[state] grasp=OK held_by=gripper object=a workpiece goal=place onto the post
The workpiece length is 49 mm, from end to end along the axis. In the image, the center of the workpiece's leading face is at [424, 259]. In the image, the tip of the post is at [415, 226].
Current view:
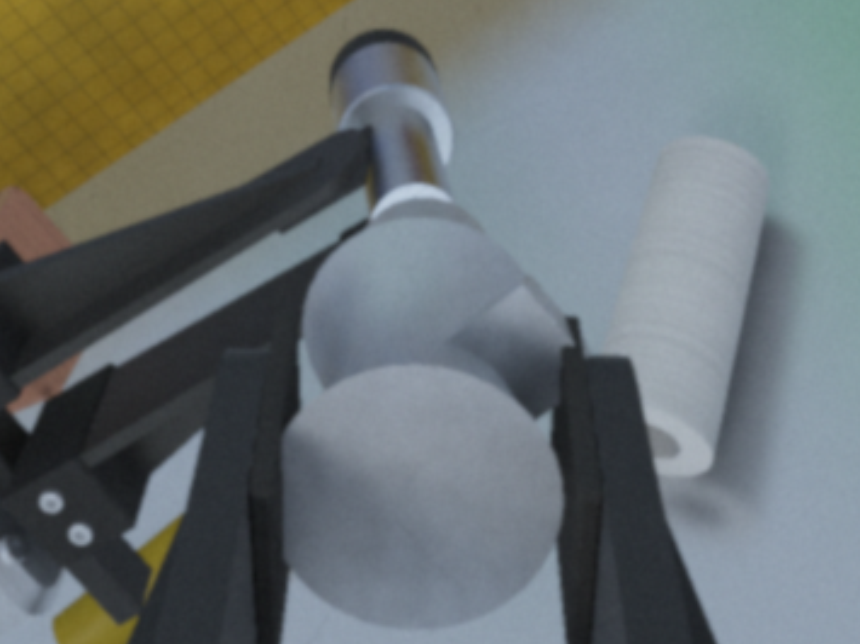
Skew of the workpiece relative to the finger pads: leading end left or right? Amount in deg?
right, 1°
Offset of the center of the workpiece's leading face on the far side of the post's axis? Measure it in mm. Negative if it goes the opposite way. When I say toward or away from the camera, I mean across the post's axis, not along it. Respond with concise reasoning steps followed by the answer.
Leading end at [424, 259], post at [415, 226]
Gap along the axis ≈ 26.1 mm
Pushed straight on, it lands at [406, 178]
Its miss has a component of 48.5 px closer to the camera
Scale that way ≈ 6.09 px/mm
Offset = 48.5 / 6.09 = 8.0 mm
=> -8.0
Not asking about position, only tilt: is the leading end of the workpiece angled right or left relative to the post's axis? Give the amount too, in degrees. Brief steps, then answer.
Leading end at [424, 259]
30 mm back along its center line: [419, 387]
If it were straight, that would be at [453, 388]
The difference has a component of 33.3 px left
At about 9.12 px/mm, that's 33.3 / 9.12 = 3.7 mm
Its back end leans asin(3.7 / 30) = 7° that way, so its leading end points right
=> right, 7°
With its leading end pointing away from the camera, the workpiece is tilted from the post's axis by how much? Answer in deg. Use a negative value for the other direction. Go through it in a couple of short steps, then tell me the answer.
If it were straight, the workpiece would be seen about 28° from end-on
It's seen about 27° from end-on
Its back end leans 28 - 27 = 1° closer to the camera, so its leading end points farther from the camera
=> 1
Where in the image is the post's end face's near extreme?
[406, 185]
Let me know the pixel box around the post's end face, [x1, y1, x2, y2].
[370, 184, 459, 267]
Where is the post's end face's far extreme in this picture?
[424, 266]
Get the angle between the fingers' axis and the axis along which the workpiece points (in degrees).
12°
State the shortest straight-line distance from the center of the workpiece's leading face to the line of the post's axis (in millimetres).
8.0 mm
